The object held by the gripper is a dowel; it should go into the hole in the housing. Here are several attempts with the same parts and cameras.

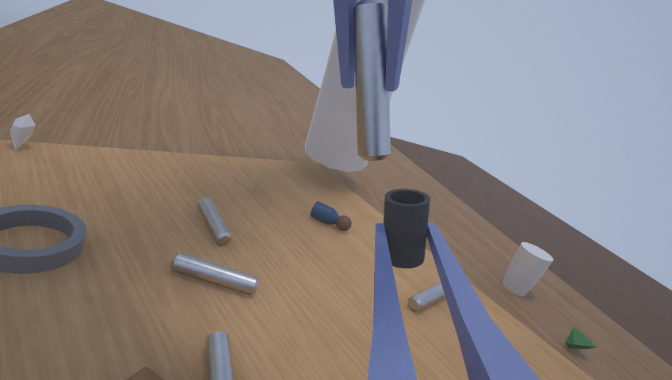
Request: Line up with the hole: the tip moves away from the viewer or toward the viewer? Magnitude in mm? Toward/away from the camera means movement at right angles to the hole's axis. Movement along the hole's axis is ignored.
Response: toward, 4.5 mm
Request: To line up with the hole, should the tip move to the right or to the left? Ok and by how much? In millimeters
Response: right, 12.1 mm

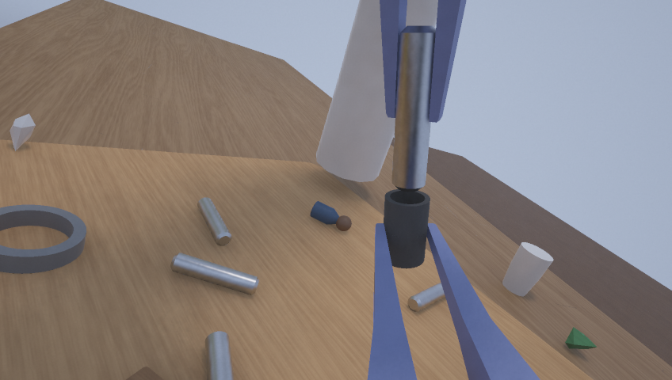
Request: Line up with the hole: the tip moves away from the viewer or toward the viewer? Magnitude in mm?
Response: 0.0 mm
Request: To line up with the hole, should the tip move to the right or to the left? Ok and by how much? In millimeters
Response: 0.0 mm

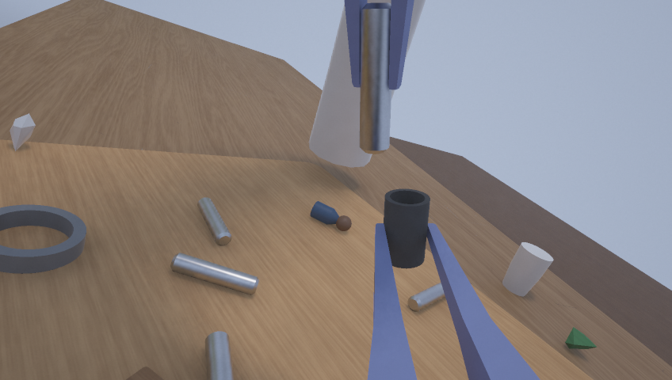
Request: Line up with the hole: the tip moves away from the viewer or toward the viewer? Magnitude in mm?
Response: toward, 18.3 mm
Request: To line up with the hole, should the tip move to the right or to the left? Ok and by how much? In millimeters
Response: right, 12.9 mm

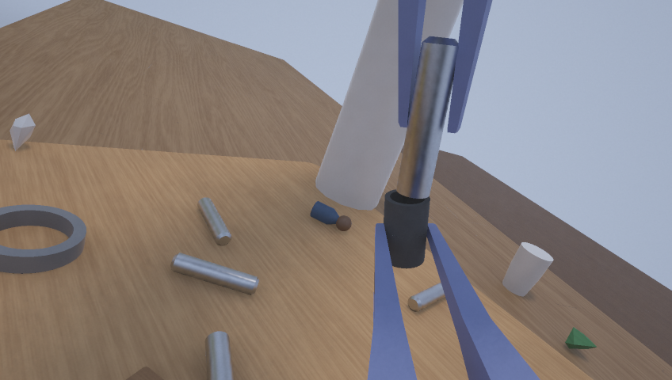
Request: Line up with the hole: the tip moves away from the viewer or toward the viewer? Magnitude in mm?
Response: away, 0.8 mm
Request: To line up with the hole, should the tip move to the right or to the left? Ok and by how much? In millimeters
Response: left, 1.5 mm

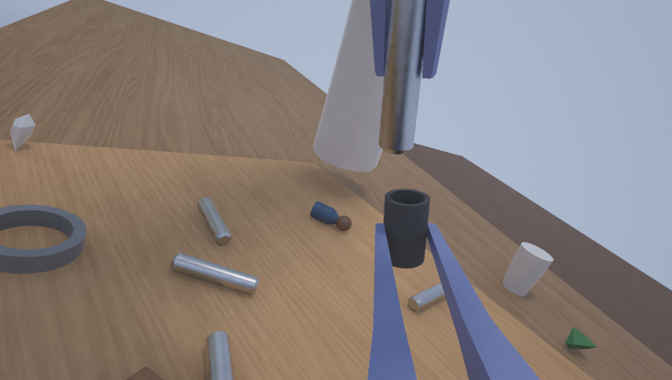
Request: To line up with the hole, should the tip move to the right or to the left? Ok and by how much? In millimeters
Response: right, 5.0 mm

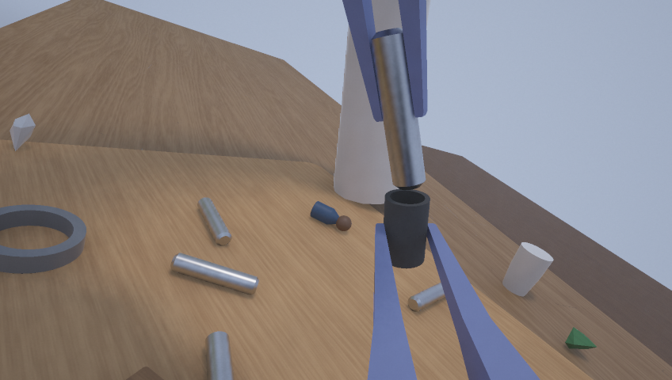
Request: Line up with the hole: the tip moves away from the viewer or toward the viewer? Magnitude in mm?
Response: toward, 1.7 mm
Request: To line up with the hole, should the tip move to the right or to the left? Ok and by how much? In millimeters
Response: left, 0.5 mm

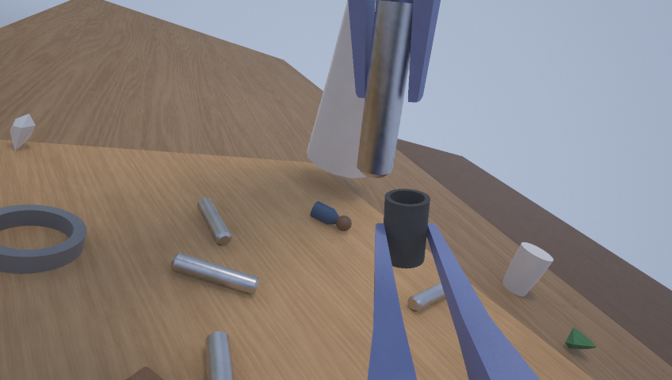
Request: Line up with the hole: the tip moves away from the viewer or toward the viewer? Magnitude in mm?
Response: away, 8.8 mm
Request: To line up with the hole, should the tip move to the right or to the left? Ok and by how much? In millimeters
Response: right, 11.5 mm

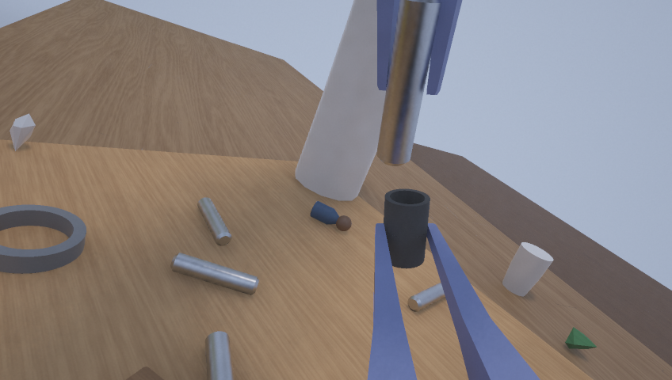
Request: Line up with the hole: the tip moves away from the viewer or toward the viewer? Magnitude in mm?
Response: toward, 0.6 mm
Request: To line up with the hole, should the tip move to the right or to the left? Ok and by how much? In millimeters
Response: right, 5.8 mm
